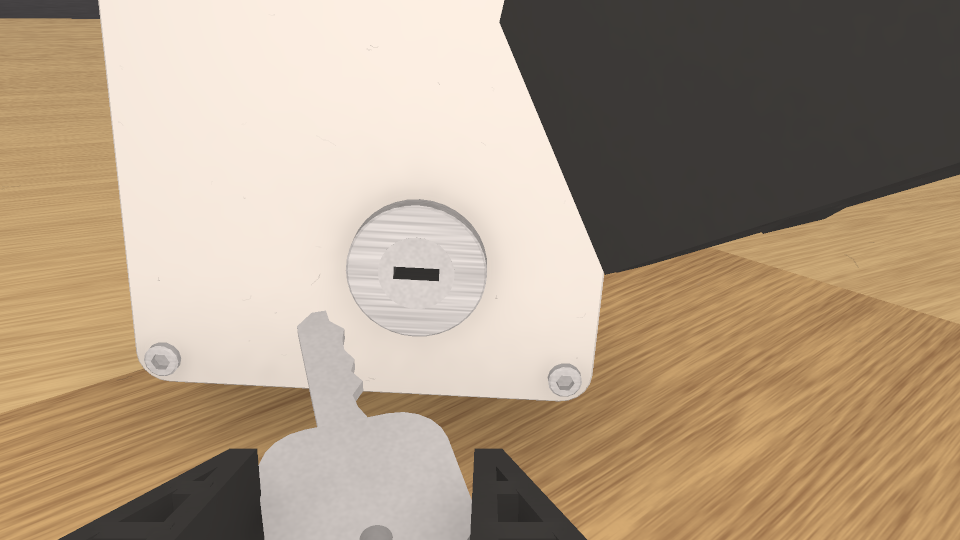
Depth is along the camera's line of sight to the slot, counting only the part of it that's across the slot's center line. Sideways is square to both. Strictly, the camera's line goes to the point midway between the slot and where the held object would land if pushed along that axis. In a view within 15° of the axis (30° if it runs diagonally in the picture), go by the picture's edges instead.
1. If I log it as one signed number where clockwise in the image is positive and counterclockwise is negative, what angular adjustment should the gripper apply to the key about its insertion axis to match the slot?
3°

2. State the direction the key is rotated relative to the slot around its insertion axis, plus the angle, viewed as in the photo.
counterclockwise, 3°

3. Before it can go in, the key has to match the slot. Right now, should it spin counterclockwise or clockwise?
clockwise

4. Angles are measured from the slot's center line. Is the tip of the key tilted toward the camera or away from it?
toward

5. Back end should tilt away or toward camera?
toward

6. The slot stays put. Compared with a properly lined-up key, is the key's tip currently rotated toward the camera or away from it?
The tip is rotated 6° toward the camera.

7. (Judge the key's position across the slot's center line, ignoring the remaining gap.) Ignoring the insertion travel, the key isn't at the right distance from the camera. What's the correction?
Bring it closer to the camera.

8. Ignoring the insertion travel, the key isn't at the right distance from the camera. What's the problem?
It's too far from the camera.

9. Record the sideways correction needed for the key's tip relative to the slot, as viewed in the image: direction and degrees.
Right, 22°

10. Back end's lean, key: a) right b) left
a

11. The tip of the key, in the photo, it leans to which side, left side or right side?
left

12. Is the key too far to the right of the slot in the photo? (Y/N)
N

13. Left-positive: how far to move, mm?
-13 mm
